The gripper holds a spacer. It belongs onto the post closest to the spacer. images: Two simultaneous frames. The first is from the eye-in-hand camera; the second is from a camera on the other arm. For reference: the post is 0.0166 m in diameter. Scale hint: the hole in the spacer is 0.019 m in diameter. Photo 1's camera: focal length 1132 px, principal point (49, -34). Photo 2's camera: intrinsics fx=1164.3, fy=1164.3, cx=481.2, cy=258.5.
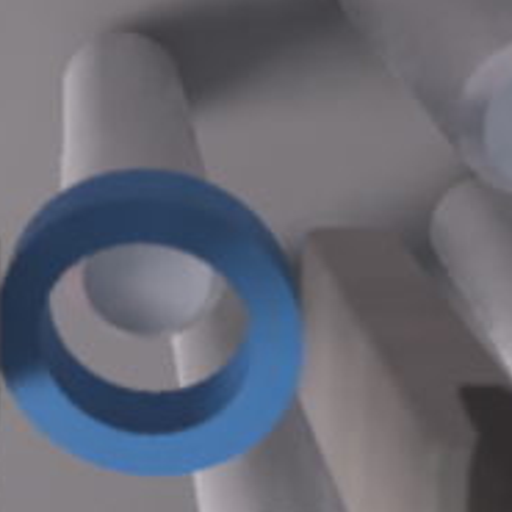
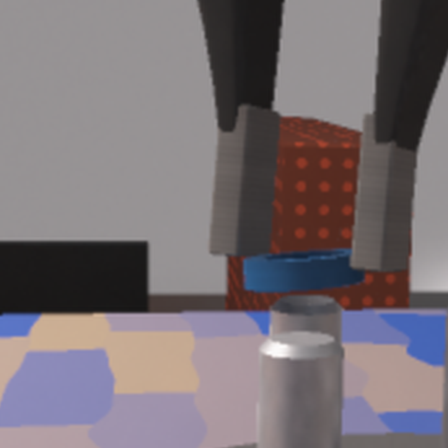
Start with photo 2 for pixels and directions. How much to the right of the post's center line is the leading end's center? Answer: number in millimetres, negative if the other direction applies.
-0.2
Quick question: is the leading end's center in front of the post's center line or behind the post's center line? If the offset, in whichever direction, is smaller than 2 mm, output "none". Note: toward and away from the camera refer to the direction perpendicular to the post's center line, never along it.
none
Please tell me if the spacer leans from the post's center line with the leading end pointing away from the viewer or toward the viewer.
toward
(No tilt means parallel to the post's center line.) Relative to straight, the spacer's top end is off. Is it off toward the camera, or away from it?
away
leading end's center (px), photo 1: (148, 302)
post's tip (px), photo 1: (146, 277)
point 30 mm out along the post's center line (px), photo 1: (174, 493)
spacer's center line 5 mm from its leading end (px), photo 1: (146, 330)
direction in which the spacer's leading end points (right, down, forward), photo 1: [0.13, -0.23, 0.96]
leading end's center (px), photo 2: (305, 284)
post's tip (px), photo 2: (306, 299)
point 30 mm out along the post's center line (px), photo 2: (309, 170)
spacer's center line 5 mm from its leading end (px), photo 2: (304, 263)
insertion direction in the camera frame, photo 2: [-0.04, 0.99, 0.15]
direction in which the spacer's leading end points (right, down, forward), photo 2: [0.06, 0.99, 0.09]
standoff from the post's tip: 3.6 mm
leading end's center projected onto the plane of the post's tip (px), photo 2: (305, 300)
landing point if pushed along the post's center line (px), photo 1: (146, 282)
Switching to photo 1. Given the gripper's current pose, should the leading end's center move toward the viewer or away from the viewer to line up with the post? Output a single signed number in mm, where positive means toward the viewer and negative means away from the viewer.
0.5
